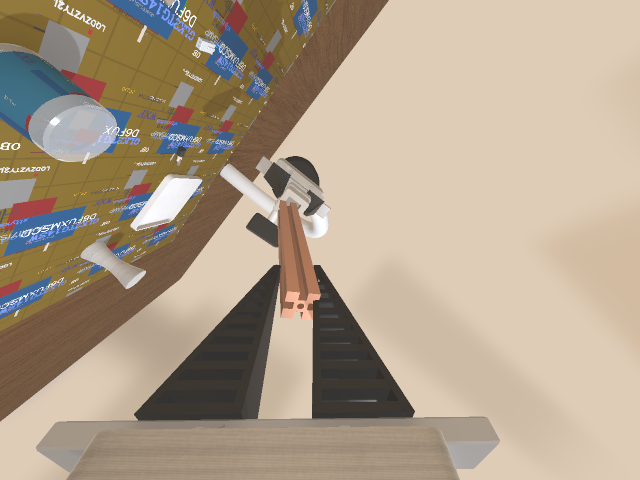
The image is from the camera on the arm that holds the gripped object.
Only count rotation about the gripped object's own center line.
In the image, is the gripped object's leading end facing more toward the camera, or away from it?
Away

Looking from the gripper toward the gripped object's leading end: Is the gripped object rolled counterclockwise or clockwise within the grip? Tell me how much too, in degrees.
Clockwise, 13.4 degrees
